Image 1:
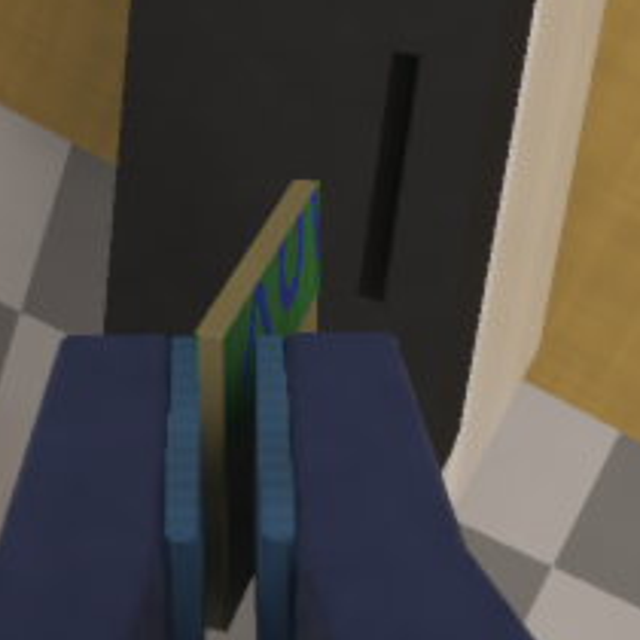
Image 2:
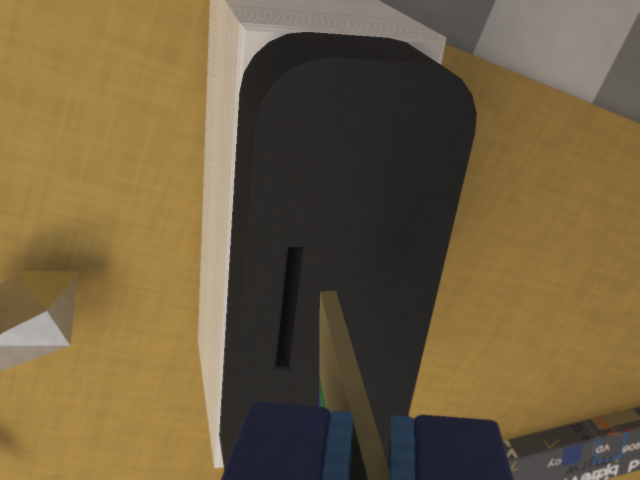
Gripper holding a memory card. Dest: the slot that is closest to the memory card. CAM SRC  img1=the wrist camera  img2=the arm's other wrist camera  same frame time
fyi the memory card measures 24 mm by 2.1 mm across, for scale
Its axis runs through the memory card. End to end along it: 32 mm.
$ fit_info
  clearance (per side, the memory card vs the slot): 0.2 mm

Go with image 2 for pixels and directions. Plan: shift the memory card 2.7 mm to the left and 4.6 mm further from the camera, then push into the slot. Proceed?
No. Tilt the memory card's back end 5.2° to the right, pivoting on its leading end. Roll it 6.4° clockwise, as seen from its back end. Then make that move, and guide it straight in.
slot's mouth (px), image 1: (386, 181)
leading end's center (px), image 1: (305, 313)
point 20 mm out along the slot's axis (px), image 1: (322, 257)
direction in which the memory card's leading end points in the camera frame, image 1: [0.24, -0.42, 0.88]
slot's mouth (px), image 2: (289, 311)
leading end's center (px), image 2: (326, 362)
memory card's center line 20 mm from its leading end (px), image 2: (353, 476)
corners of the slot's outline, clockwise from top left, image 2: (288, 248), (304, 247), (289, 367), (276, 368)
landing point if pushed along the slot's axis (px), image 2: (296, 284)
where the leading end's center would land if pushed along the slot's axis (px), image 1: (370, 232)

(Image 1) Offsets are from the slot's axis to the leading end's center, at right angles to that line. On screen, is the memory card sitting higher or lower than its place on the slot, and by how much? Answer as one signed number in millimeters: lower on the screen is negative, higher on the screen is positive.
-5.2 mm

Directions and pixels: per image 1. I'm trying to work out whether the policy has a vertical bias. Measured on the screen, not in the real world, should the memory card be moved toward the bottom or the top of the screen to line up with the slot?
Top
